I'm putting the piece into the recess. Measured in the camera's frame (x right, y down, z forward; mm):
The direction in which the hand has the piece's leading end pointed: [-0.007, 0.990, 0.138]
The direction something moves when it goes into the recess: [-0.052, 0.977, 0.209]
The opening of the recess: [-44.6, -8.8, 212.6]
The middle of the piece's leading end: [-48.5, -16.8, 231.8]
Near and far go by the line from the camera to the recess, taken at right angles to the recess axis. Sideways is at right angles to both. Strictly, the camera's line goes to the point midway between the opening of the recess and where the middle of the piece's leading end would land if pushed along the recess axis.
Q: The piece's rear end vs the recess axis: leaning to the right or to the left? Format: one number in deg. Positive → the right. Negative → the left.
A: -1.7
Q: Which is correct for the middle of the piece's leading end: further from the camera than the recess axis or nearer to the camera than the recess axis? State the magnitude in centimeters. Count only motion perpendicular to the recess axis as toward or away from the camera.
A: Further, 2.09 cm
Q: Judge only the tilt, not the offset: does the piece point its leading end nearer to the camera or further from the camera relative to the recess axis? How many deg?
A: Nearer, 4.5°
